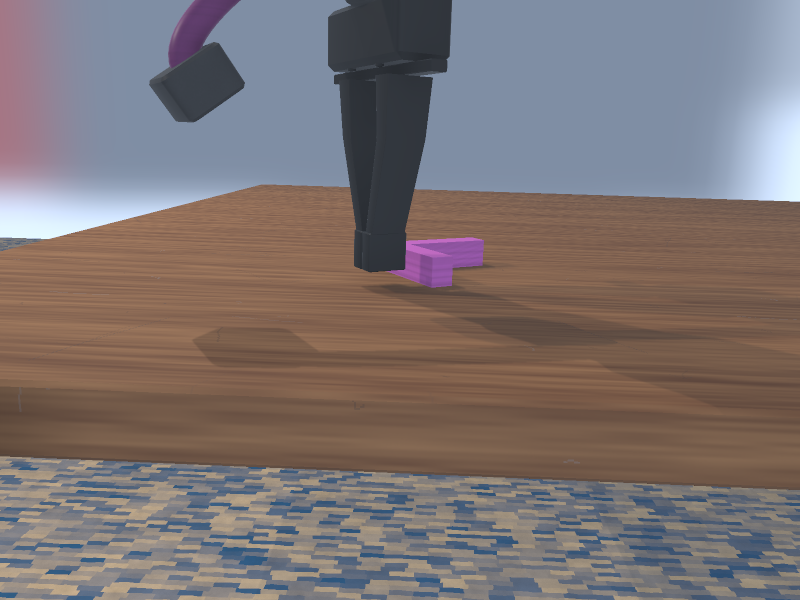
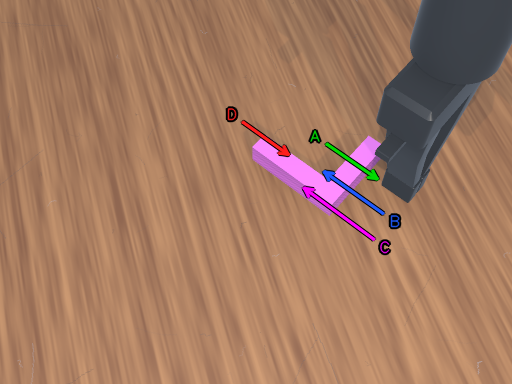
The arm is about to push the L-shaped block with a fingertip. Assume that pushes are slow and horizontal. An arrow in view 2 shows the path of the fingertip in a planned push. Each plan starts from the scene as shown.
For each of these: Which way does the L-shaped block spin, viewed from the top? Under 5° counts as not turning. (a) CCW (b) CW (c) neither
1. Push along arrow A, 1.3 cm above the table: b
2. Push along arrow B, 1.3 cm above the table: c
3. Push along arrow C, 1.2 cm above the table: b
